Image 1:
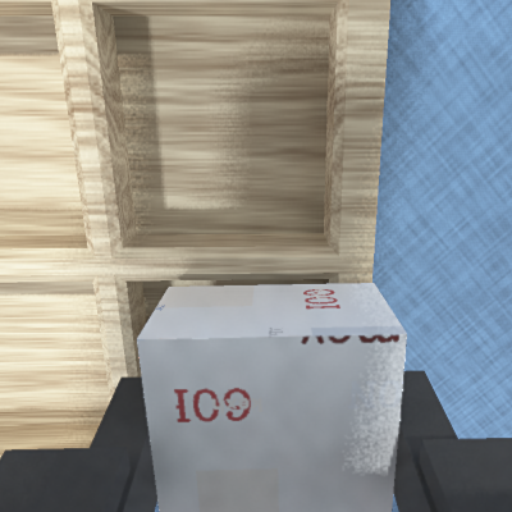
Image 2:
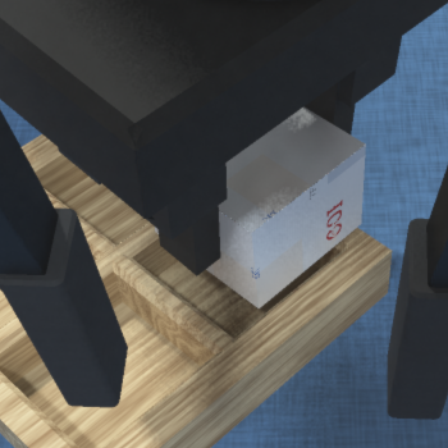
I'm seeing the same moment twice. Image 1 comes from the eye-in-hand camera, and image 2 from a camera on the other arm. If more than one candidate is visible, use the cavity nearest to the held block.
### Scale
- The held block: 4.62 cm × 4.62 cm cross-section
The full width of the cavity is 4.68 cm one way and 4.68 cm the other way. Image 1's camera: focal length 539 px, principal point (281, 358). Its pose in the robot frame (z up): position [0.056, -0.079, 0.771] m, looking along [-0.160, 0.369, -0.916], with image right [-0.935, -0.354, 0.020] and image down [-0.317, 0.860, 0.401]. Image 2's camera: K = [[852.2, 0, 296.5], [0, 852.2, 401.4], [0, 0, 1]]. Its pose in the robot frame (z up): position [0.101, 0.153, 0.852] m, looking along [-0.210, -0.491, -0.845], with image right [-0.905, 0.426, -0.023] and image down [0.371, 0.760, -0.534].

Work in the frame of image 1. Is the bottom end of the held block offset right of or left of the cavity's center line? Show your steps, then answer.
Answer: Leading end at (273, 377), cavity at (231, 375)
Gap along the axis ≈ 1.9 mm
Pushed straight in, it lands at (273, 373)
Its miss has a component of 42.0 px right
Scale that way ≈ 4.08 px/mm
Offset = 42.0 / 4.08 = 10.3 mm
=> right

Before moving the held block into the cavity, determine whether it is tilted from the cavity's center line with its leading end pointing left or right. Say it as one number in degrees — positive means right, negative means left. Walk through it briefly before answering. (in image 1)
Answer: Leading end at (273, 377)
30 mm back along its center line: (274, 445)
If it were straight, that would be at (274, 445)
The difference has a component of 0.0 px left
At about 5.21 px/mm, that's 0.0 / 5.21 = 0.0 mm
Its rear end leans asin(0.0 / 30) = 0° that way
=> 0

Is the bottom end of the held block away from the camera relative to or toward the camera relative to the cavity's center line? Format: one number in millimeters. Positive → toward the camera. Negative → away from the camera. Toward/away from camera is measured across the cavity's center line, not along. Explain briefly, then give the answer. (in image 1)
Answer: Image 1: leading end at (273, 377), cavity at (231, 375)
Image 2: leading end at (258, 227), cavity at (235, 250)
Let g be the gap along the axis, d the offset away from image 1's camera, and s the offset to the right in image 1
s ≈ 10.3 mm
In image 1 it looks -1.0 mm out along the axis: 0.43 g + 0.9 d - 0.08 s = -1.0
In image 2 it looks 6.2 mm out along the axis: 0.68 g - 0.61 d + 0.41 s = 6.2
Solving: g = 1.9 mm, d = -1.1 mm
=> 1.1
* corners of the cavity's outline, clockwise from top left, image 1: (124, 283), (329, 281), (323, 454), (145, 456)
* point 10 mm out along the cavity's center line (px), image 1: (228, 393)
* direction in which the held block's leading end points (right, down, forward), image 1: [-0.02, -0.40, 0.92]
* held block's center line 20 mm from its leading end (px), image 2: (254, 180)
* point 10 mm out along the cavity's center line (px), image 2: (232, 227)
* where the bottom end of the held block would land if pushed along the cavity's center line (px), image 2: (258, 232)

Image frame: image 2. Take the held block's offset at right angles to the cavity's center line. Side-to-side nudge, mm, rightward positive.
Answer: -7.8 mm

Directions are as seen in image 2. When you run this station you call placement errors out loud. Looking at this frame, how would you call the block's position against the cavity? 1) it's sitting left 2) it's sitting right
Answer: 2
